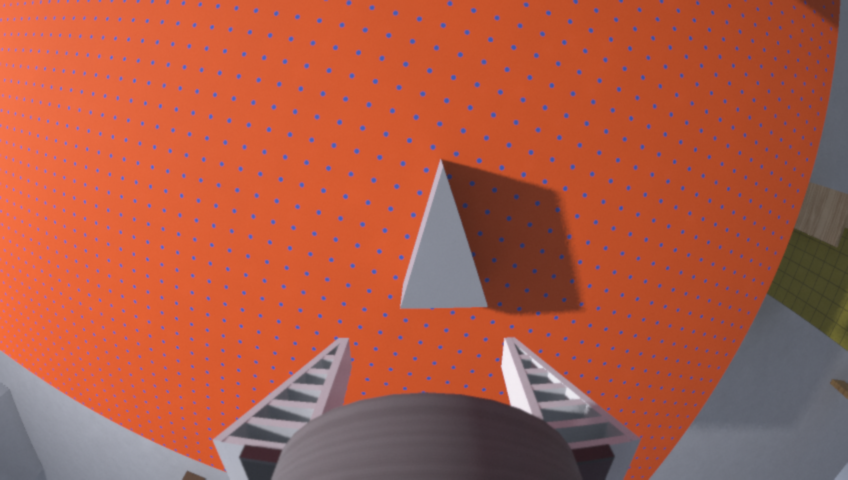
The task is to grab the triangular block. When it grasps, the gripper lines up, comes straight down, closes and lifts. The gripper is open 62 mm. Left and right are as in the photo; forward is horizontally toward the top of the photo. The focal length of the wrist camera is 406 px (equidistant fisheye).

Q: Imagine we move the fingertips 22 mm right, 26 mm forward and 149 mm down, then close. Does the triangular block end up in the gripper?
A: Yes.

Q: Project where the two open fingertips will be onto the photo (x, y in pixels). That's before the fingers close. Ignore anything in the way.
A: [413, 205] and [498, 205]
